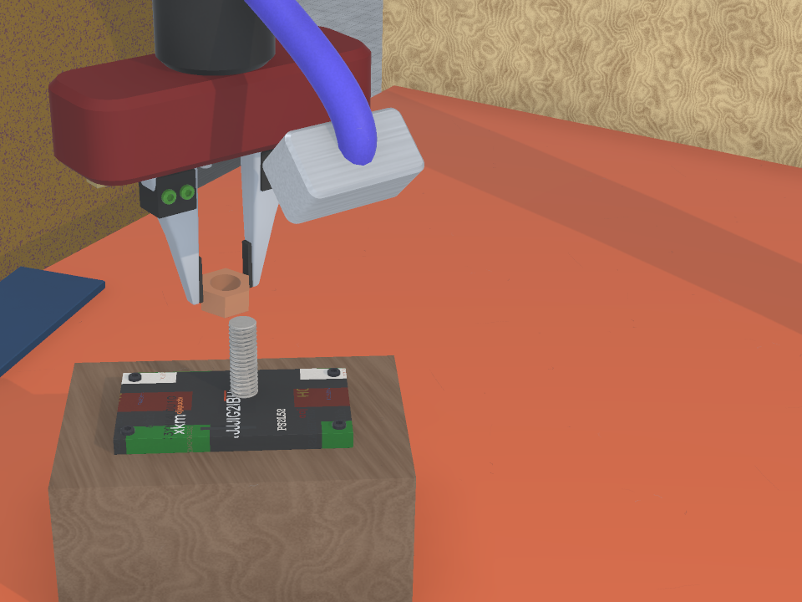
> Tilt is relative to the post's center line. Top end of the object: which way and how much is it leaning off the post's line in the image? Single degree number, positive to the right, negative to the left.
2°
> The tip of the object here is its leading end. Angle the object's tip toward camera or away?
toward
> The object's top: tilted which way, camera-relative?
Toward the camera.
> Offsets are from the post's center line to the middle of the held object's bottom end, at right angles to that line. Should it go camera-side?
No.
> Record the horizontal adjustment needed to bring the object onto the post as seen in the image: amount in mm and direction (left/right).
7 mm right
